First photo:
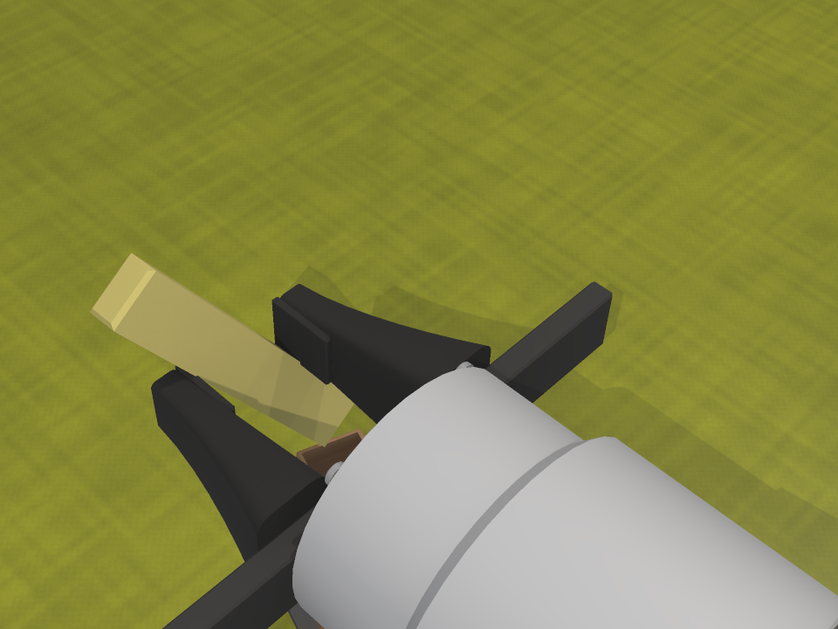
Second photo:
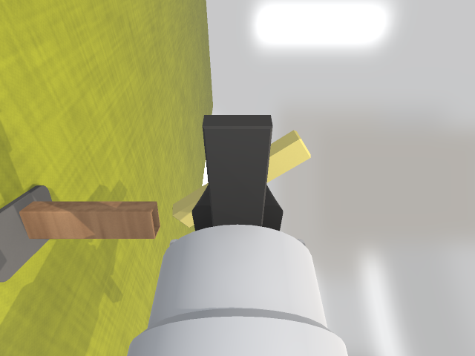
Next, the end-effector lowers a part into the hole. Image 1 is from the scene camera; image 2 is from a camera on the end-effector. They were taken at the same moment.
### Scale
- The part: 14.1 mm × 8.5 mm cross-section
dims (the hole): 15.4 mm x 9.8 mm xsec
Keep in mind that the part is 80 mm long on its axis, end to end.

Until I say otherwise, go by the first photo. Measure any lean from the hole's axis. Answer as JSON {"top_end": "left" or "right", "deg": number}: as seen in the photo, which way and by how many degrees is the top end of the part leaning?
{"top_end": "left", "deg": 30}
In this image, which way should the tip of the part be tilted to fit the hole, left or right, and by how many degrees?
Left, 30 degrees
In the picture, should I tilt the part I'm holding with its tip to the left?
Yes
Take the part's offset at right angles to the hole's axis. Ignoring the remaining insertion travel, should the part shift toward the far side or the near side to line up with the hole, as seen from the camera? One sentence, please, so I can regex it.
It should shift toward the near side.
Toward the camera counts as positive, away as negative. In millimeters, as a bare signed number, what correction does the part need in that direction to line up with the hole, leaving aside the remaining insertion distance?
3
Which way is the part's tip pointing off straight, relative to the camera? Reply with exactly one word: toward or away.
away
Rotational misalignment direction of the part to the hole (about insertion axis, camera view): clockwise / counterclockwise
counterclockwise
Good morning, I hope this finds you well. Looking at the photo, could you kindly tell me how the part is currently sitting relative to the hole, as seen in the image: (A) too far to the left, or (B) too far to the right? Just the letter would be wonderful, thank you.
A
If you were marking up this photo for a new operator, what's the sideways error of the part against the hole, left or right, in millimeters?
Left, 1 mm
